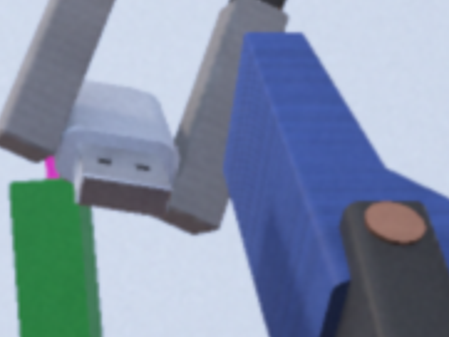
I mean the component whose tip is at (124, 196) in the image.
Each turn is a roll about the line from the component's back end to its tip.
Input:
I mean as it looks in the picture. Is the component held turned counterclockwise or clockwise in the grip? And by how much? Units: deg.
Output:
16 deg counterclockwise
